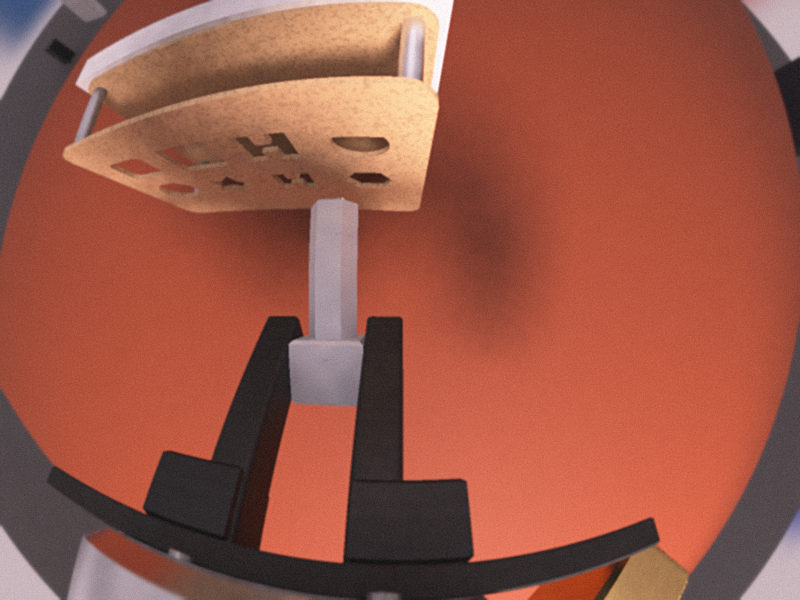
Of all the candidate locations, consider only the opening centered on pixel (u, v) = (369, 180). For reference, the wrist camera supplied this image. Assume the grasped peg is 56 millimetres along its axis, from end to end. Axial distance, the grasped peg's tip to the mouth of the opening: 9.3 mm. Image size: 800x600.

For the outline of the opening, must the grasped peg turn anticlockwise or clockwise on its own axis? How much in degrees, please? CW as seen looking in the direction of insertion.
0°
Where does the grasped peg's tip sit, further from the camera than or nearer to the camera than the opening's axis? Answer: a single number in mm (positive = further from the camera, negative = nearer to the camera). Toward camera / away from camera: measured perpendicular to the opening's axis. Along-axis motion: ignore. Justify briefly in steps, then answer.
Tip at (334, 204), opening at (369, 180)
Gap along the axis ≈ 9.3 mm
Pushed straight in, it lands at (337, 175)
Its miss has a component of 2.9 px nearer to the camera
Scale that way ≈ 1.19 px/mm
Offset = 2.9 / 1.19 = 2.4 mm
Answer: -2.4
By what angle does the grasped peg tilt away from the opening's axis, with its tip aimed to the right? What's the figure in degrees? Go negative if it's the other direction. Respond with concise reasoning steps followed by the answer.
Tip at (334, 204)
50 mm back along its center line: (334, 377)
If it were straight, that would be at (323, 377)
The difference has a component of 10.1 px to the right
At about 3.45 px/mm, that's 10.1 / 3.45 = 2.9 mm
Its tail end leans asin(2.9 / 50) = 3° that way, so its tip points to the left
Answer: -3
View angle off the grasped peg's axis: 73°
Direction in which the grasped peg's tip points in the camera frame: [0.00, -1.00, -0.02]
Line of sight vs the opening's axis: 69°
